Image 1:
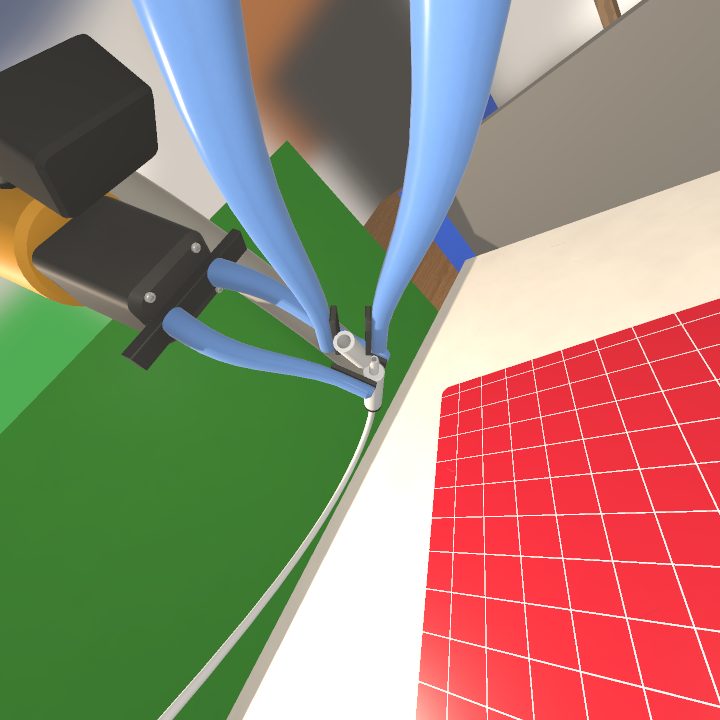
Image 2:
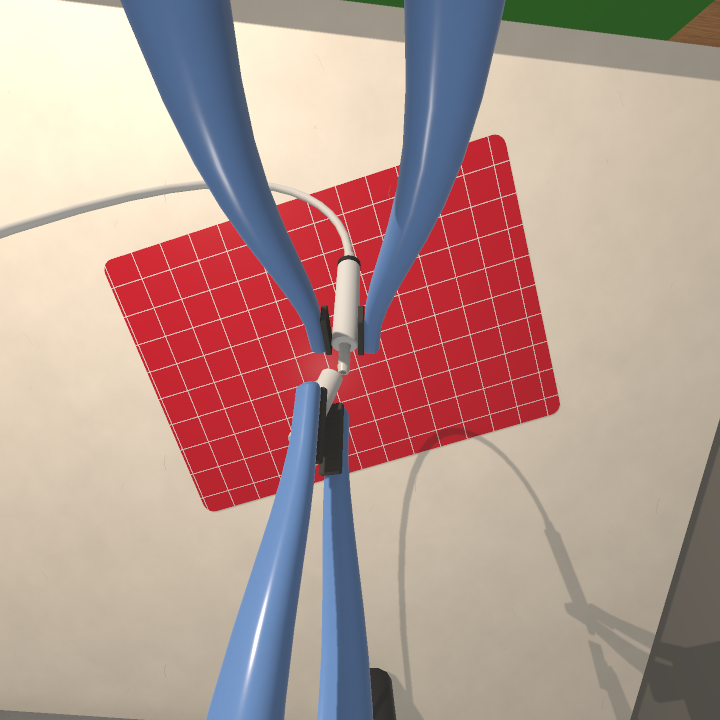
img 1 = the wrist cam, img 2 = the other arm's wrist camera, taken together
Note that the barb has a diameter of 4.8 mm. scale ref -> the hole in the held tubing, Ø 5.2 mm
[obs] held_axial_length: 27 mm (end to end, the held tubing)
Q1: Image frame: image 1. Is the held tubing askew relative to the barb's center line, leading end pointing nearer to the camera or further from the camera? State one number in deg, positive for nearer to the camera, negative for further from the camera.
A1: -13
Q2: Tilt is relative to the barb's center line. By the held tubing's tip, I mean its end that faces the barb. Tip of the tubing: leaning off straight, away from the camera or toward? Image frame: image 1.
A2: Away
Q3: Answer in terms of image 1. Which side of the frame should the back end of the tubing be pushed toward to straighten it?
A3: Right
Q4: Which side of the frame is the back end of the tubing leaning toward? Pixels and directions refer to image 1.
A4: Left
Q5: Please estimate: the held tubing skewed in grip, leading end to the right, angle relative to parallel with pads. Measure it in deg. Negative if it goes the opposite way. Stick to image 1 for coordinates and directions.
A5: 13
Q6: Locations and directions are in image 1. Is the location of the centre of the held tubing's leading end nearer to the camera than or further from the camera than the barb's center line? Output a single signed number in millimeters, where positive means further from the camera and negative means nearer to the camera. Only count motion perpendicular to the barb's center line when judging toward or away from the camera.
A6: -2
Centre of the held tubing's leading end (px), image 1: (362, 359)
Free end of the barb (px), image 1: (374, 359)
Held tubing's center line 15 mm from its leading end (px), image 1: (353, 350)
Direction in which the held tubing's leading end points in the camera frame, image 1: [0.26, 0.23, 0.94]
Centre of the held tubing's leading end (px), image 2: (332, 375)
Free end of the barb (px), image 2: (343, 372)
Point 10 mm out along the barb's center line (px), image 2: (342, 397)
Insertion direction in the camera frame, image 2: [0.02, -0.84, 0.54]
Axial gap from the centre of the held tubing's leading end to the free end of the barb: 3 mm
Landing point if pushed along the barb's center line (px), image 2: (333, 367)
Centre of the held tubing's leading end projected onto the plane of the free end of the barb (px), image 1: (363, 362)
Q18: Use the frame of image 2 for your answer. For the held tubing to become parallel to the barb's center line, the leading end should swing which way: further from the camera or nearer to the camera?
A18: Nearer
